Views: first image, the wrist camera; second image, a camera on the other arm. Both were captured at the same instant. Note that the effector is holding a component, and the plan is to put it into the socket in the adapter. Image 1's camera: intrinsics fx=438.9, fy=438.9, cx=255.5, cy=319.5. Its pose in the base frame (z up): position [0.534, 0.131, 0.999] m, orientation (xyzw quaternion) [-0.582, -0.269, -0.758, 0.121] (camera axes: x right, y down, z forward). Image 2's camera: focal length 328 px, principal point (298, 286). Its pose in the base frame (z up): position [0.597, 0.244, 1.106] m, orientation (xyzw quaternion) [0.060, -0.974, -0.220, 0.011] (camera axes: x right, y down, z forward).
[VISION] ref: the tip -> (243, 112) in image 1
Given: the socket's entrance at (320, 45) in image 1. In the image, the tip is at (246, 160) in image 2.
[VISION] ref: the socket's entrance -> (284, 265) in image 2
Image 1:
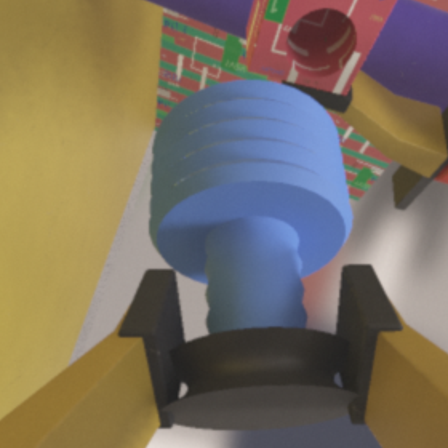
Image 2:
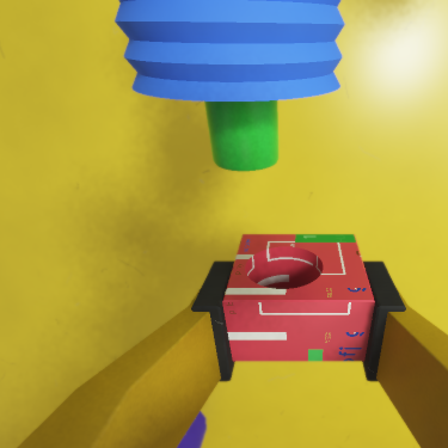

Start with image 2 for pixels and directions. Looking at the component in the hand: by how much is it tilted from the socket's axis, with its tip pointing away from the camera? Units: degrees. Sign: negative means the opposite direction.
+2.3

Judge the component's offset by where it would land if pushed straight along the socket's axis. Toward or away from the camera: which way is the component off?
Away from the camera

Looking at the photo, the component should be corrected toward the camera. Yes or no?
Yes
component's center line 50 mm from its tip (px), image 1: (252, 255)
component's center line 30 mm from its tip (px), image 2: (235, 32)
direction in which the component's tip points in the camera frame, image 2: [-0.01, 0.78, 0.62]
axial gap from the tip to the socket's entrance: 0.0228 m
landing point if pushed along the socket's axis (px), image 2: (253, 230)
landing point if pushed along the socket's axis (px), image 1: (243, 61)
